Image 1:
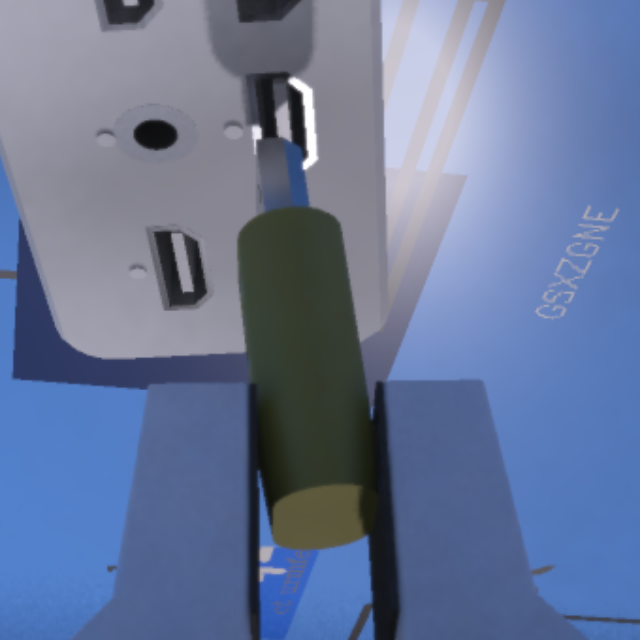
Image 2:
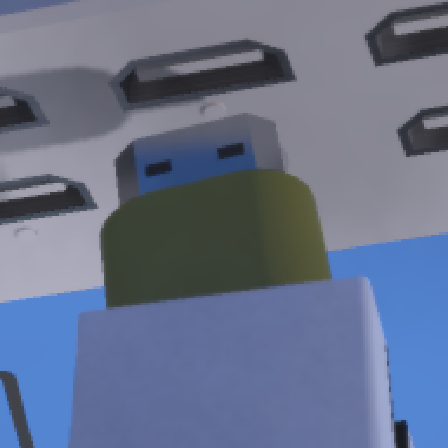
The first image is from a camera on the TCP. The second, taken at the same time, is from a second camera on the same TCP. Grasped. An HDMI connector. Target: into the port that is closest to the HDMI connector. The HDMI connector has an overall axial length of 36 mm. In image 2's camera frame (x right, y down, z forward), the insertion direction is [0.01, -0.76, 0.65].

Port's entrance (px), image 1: [283, 126]
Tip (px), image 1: [277, 175]
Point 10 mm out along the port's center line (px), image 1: [284, 198]
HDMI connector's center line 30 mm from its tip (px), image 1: [315, 452]
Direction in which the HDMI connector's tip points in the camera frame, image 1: [-0.11, -0.83, 0.55]
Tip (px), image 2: [194, 142]
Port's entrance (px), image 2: [198, 73]
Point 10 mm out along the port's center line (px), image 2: [197, 163]
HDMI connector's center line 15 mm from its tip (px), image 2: [216, 274]
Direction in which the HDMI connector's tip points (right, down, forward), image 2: [-0.12, -0.67, 0.73]
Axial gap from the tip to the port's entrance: 7.1 mm
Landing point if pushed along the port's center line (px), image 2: [195, 78]
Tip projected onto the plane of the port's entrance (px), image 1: [277, 124]
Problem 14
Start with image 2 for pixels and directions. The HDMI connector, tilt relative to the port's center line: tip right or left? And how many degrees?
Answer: Left, 7°
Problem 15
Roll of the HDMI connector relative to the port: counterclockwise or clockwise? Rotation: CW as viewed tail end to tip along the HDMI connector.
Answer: Clockwise
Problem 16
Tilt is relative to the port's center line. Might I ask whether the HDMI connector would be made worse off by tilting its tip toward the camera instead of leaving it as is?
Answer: No
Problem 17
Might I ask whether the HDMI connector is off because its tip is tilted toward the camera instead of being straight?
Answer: No
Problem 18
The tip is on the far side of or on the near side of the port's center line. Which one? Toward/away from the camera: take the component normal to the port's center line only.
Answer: Far side
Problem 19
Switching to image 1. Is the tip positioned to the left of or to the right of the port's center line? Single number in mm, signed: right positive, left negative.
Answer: -0.6
